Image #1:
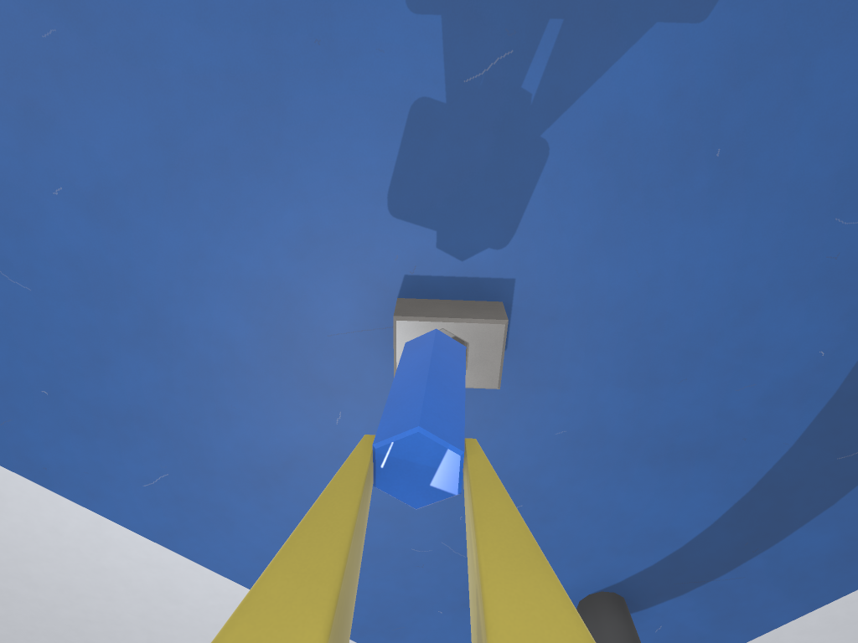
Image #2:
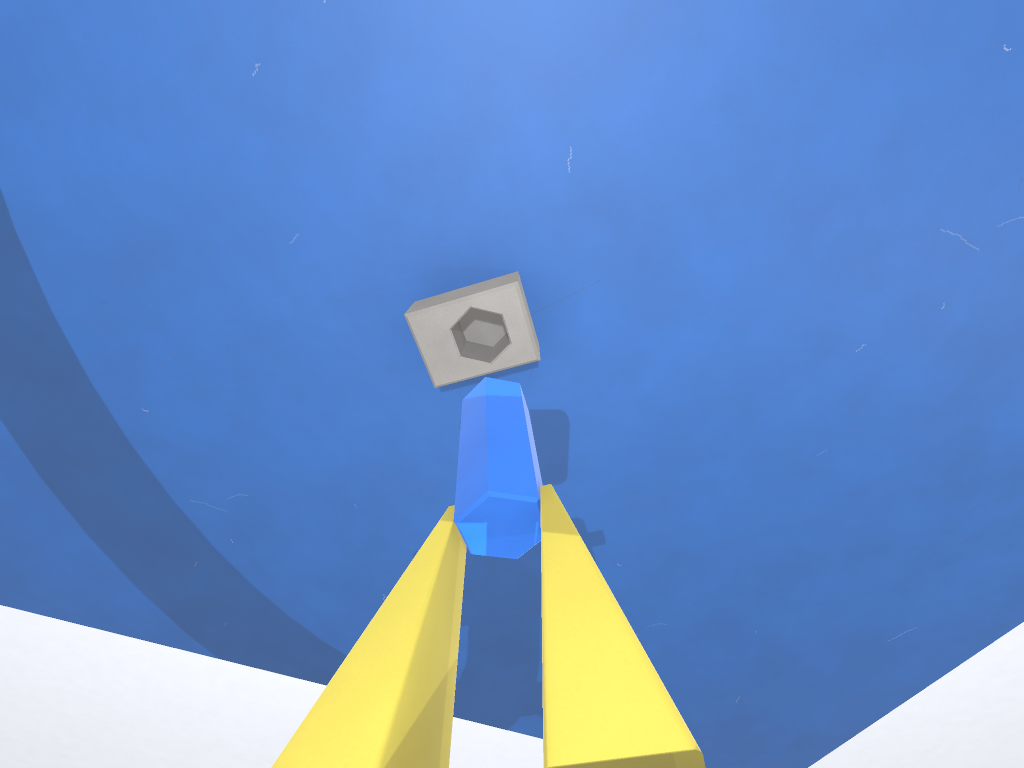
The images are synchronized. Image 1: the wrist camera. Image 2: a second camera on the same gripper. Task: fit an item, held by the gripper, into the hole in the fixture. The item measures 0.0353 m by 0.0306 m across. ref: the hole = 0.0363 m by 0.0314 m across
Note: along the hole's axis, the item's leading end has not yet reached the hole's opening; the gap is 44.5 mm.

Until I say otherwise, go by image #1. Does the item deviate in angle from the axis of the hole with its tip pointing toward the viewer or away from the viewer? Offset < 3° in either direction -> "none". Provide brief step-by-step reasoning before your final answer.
Tip at (435, 359)
50 mm back along its center line: (426, 414)
If it were straight, that would be at (434, 421)
The difference has a component of 6.7 px toward the viewer
At about 1.97 px/mm, that's 6.7 / 1.97 = 3.4 mm
Its rear end leans asin(3.4 / 50) = 4° that way, so its tip points away from the viewer
Final answer: Away
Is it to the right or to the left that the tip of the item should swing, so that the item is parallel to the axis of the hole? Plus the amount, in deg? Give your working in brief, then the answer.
Tip at (435, 359)
50 mm back along its center line: (426, 414)
If it were straight, that would be at (434, 421)
The difference has a component of 7.9 px to the left
At about 2.44 px/mm, that's 7.9 / 2.44 = 3.2 mm
Its rear end leans asin(3.2 / 50) = 4° that way, so its tip points to the right
Final answer: 4° left
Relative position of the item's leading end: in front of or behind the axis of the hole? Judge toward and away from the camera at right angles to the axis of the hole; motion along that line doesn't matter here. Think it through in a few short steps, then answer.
Image #1: tip at (435, 359), hole at (441, 355)
Image #2: tip at (496, 404), hole at (480, 336)
Let g be the gap along the axis, d the offset away from image #1's camera, and s the offset to the right in image #1
s ≈ -3.6 mm
In image #1 it looks 1.9 mm out along the axis: 0.5 g + 0.86 d + 0.01 s = 1.9
In image #2 it looks 32.0 mm out along the axis: 0.35 g - 0.78 d + 0.52 s = 32.0
Solving: g = 44.3 mm, d = -23.5 mm
Final answer: In front
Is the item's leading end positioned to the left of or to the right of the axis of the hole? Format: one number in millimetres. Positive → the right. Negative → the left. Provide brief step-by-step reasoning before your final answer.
Tip at (435, 359), hole at (441, 355)
Gap along the axis ≈ 44.5 mm
Pushed straight in, it lands at (435, 321)
Its miss has a component of 5.9 px to the left
Scale that way ≈ 1.63 px/mm
Offset = 5.9 / 1.63 = 3.6 mm
Final answer: -3.6
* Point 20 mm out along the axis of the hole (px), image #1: (441, 372)
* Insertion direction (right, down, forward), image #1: [0.02, -0.44, 0.90]
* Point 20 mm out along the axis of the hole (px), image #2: (477, 349)
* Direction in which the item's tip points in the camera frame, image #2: [-0.06, -0.48, 0.88]
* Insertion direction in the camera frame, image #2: [0.02, -0.44, 0.90]
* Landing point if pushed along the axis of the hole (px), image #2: (499, 369)
